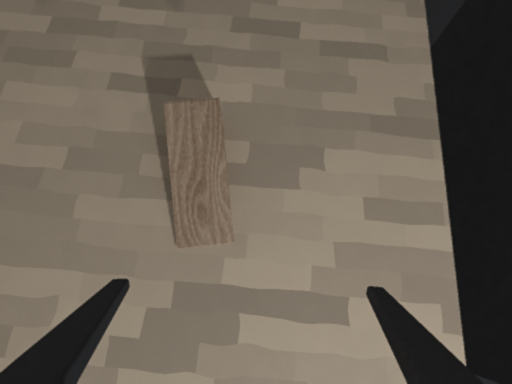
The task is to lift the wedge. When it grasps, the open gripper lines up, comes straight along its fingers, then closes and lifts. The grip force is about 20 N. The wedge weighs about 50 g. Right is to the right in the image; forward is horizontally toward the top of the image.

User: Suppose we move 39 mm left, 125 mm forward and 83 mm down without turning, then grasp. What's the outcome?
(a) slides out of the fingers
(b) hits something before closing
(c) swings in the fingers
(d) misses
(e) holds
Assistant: d

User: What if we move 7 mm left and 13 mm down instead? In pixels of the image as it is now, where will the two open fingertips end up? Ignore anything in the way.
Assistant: [124, 284] and [339, 290]

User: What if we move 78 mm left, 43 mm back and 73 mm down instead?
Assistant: [26, 368] and [189, 372]

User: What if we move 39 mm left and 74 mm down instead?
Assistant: [109, 287] and [258, 291]

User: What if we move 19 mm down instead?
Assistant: [145, 284] and [351, 290]
